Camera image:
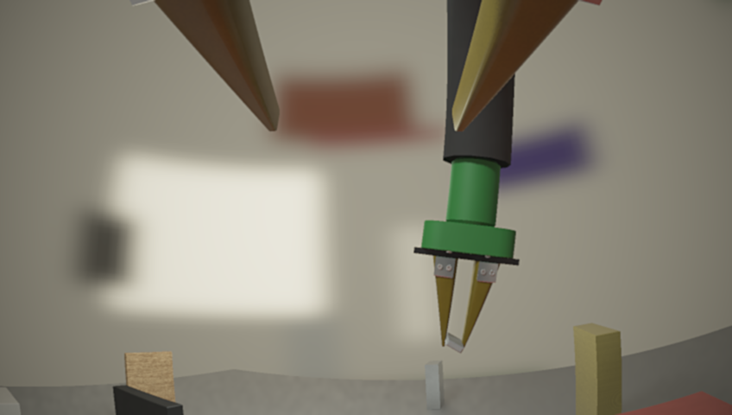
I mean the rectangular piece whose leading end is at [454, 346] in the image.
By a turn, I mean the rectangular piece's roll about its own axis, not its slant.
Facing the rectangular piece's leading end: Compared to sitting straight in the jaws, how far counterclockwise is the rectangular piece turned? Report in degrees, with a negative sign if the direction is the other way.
-23
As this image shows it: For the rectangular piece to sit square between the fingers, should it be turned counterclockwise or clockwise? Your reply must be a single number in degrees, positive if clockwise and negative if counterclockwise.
-23
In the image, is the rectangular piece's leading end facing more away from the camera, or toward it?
Toward
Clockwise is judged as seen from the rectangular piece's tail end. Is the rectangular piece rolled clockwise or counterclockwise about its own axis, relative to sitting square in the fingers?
Counterclockwise
